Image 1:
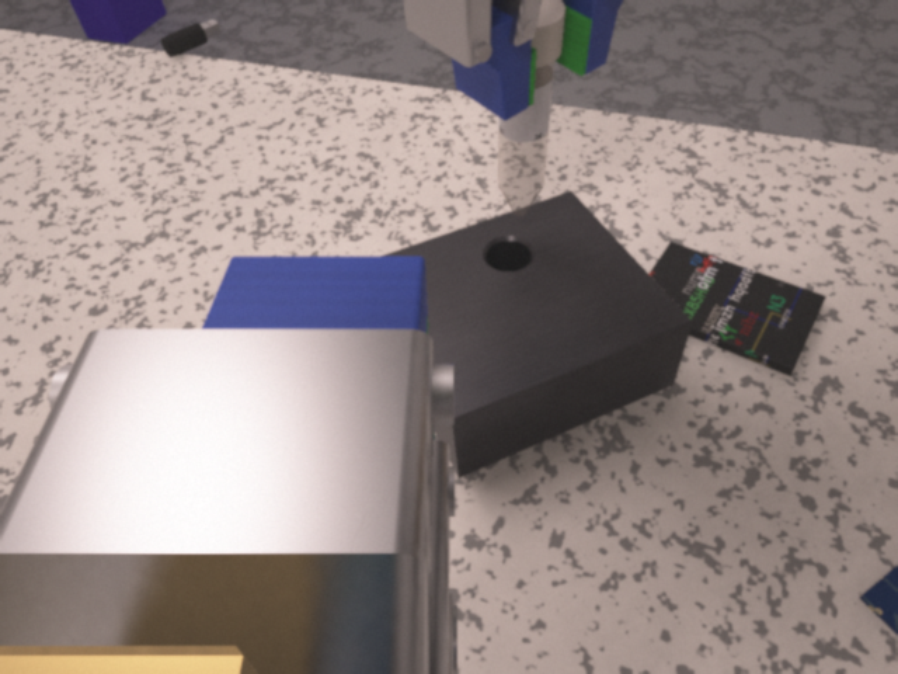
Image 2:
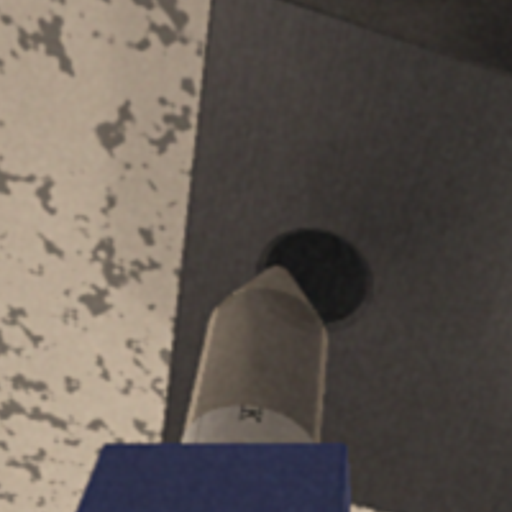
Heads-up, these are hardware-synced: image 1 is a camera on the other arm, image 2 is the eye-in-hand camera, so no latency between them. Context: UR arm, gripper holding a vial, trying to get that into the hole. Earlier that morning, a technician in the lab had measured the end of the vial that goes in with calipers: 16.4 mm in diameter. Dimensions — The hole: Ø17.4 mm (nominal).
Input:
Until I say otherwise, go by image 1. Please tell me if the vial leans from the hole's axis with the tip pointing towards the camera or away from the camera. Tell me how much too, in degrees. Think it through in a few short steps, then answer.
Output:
If it were straight, the vial would be seen about 51° from end-on
It's seen about 46° from end-on
Its tail end leans 51 - 46 = 5° towards the camera, so its tip points away from the camera
So: Away, 5°
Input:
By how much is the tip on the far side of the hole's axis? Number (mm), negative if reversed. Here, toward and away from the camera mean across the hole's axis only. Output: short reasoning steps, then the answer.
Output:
Image 1: tip at (519, 212), hole at (508, 253)
Image 2: tip at (277, 278), hole at (315, 283)
Let g be the gap along the axis, d the offset away from image 1's camera, and s the offset to the right in image 1
s ≈ 3.9 mm
In image 1 it looks 15.0 mm out along the axis: 0.73 g + 0.68 d - 0.01 s = 15.0
In image 2 it looks -5.5 mm across the axis (right is positive): -0.89 d + 0.46 s = -5.5
Solving: g = 13.0 mm, d = 8.2 mm
So: 8.2
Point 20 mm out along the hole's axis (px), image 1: (508, 211)
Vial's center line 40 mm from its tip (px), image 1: (523, 121)
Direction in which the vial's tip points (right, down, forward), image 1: [0.03, 0.59, 0.81]
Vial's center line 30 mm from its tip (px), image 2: (256, 413)
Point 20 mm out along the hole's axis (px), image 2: (297, 355)
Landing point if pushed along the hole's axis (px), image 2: (290, 235)
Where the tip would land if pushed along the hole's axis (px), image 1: (518, 238)
